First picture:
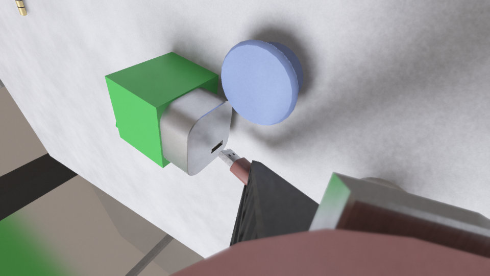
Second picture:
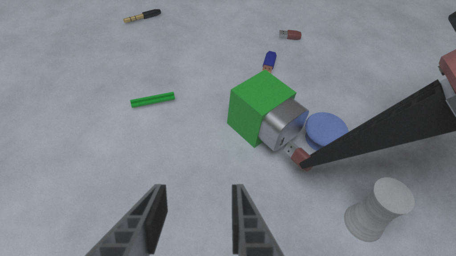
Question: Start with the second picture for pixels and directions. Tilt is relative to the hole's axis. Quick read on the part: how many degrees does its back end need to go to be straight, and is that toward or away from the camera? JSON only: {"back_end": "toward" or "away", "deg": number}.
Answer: {"back_end": "away", "deg": 9}
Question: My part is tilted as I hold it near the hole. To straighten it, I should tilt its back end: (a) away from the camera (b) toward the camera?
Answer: a
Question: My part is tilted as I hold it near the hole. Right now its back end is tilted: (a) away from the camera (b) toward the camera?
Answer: b
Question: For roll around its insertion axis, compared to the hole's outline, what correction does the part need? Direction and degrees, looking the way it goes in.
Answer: Counterclockwise 28°
